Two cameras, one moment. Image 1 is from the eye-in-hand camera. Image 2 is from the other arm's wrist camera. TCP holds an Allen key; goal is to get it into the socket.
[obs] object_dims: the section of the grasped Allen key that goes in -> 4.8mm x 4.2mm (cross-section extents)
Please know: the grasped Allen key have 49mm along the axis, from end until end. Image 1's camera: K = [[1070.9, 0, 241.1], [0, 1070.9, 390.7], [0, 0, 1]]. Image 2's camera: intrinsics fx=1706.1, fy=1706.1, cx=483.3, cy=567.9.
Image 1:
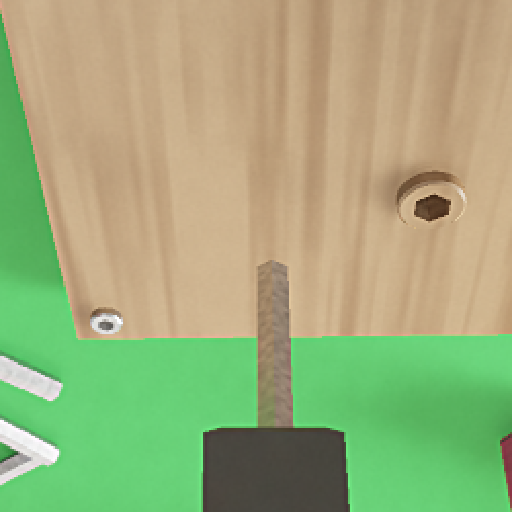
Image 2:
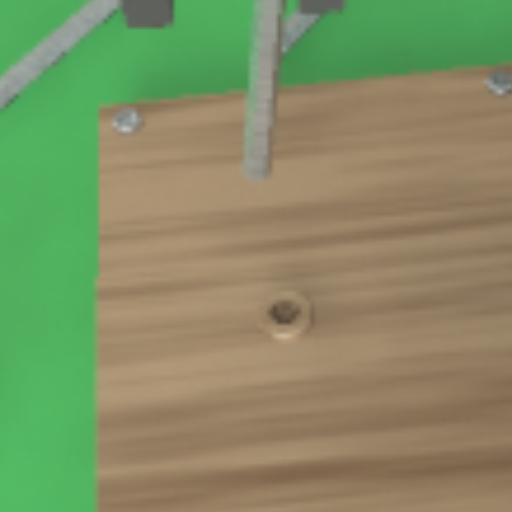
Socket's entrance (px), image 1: (432, 208)
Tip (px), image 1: (272, 272)
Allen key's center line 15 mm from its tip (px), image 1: (273, 344)
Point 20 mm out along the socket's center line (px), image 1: (447, 319)
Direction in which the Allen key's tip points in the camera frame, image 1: [0.01, -0.69, 0.73]
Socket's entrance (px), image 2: (285, 311)
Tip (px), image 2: (256, 172)
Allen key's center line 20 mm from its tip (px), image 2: (263, 81)
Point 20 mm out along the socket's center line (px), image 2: (268, 229)
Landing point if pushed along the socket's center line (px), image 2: (264, 211)
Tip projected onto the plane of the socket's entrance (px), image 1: (271, 221)

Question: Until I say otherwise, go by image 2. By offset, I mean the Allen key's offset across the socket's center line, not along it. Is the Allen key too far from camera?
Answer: Yes

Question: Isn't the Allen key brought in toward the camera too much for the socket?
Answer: No

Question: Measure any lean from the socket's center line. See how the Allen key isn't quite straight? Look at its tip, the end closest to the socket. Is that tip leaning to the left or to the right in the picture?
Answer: Left

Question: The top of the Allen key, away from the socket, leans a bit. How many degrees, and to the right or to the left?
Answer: 11° to the right

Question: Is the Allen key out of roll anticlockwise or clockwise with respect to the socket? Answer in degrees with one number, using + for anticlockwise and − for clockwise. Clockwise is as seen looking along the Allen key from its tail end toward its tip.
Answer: -1
